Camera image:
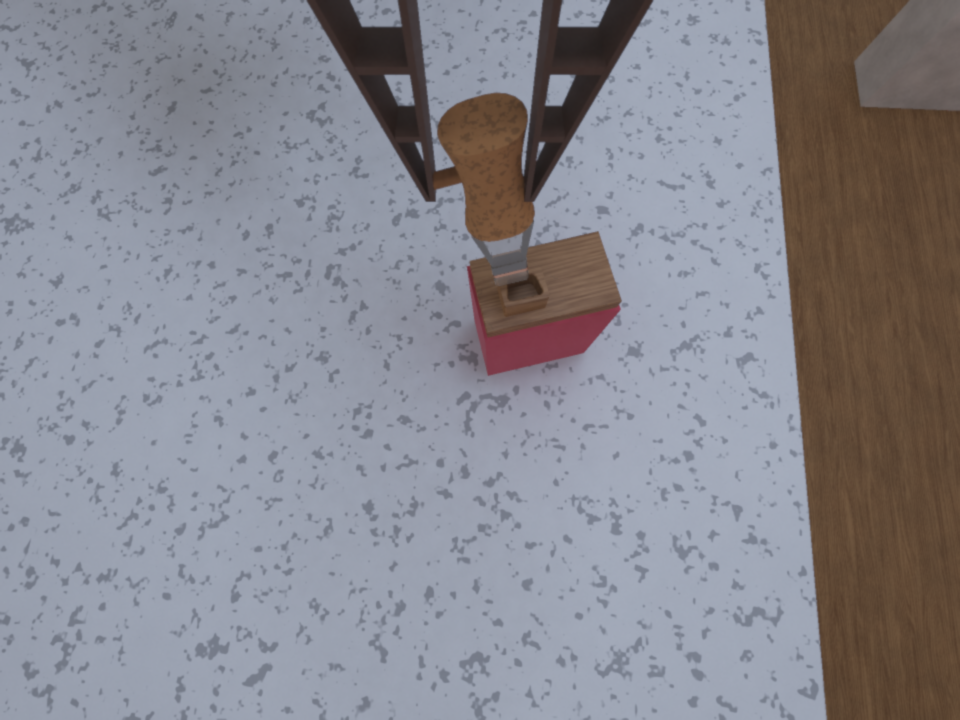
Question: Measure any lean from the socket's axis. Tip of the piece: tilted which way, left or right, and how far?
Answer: 9° to the right
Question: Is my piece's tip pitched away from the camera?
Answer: No.
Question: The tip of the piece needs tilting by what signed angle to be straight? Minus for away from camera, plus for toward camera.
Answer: -6°
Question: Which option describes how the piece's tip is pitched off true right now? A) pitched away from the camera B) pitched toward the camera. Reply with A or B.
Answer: B
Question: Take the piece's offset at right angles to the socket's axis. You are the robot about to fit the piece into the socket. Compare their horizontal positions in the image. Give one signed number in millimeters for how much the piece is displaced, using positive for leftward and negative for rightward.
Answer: +6.1 mm
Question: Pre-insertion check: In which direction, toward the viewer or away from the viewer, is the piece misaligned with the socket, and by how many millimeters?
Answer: Away from the viewer, 1.7 mm
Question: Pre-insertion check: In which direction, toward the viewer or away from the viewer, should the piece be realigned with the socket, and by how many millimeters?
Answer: Toward the viewer, 1.7 mm
